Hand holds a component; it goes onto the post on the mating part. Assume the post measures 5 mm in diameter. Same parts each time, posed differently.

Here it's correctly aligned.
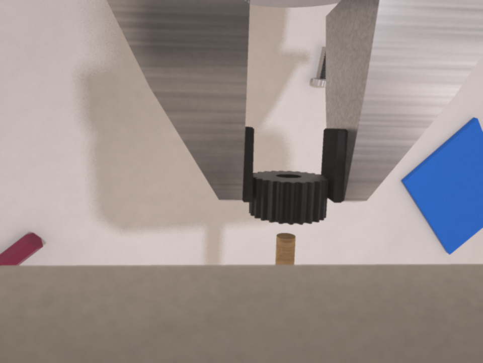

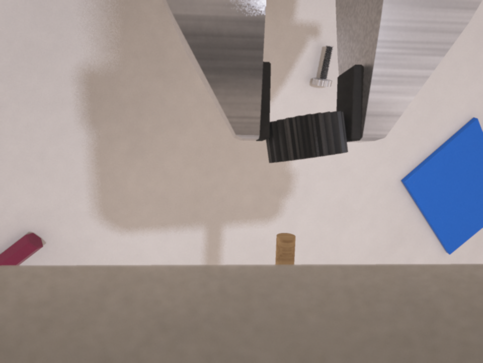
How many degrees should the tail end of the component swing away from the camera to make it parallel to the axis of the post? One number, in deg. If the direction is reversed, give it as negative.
-4
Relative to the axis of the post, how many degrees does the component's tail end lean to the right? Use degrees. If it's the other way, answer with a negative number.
-10
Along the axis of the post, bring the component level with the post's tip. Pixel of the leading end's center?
(303, 235)

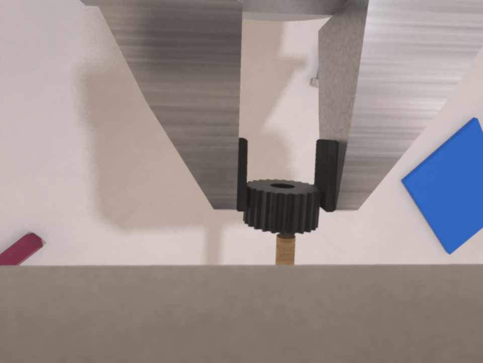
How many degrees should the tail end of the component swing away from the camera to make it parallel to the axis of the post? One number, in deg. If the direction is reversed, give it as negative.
0
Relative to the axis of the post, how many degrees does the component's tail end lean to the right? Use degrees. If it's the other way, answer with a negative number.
1
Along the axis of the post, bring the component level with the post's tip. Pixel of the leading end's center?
(279, 233)

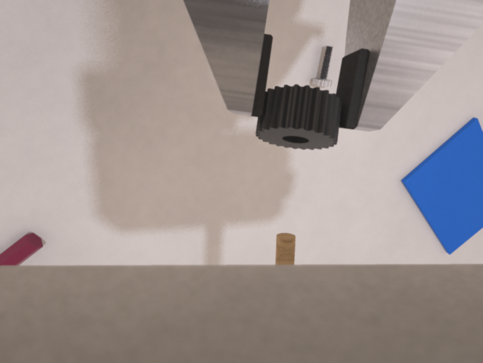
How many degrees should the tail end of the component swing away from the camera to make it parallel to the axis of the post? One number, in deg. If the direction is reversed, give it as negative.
-17
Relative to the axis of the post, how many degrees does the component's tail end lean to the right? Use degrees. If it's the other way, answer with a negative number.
5
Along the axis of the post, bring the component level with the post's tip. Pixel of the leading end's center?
(290, 238)

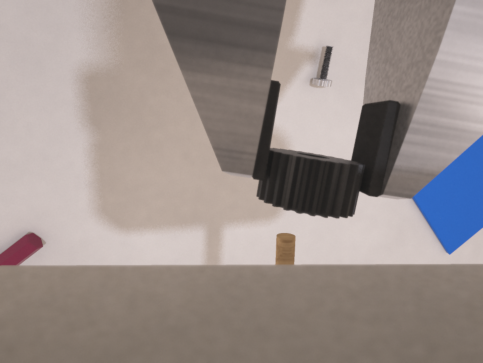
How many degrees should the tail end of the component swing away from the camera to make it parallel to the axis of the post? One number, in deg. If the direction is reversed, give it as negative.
-1
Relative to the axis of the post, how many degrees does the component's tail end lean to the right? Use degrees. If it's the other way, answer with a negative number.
7
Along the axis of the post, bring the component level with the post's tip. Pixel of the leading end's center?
(301, 263)

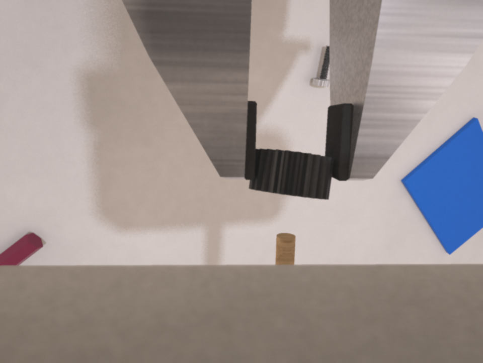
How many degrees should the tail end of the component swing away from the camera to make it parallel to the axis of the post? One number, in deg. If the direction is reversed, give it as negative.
-10
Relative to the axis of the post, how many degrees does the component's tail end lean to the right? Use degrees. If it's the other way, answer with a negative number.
5
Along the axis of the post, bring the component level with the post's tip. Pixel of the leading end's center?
(286, 239)

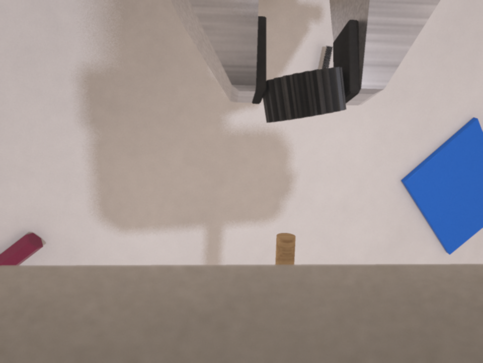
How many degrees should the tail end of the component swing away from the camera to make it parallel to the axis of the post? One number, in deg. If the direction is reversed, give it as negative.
3
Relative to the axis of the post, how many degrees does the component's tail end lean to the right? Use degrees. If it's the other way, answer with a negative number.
-10
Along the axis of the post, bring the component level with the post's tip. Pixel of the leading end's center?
(299, 234)

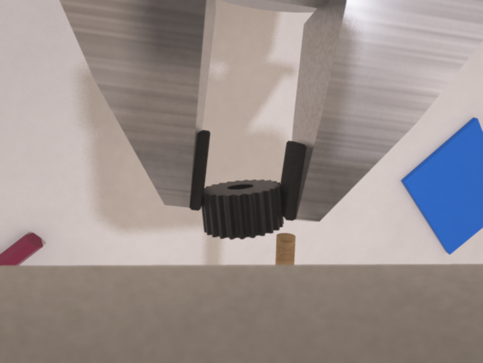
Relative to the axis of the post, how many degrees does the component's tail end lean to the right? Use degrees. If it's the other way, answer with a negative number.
-6
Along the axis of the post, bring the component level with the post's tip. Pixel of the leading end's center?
(243, 240)
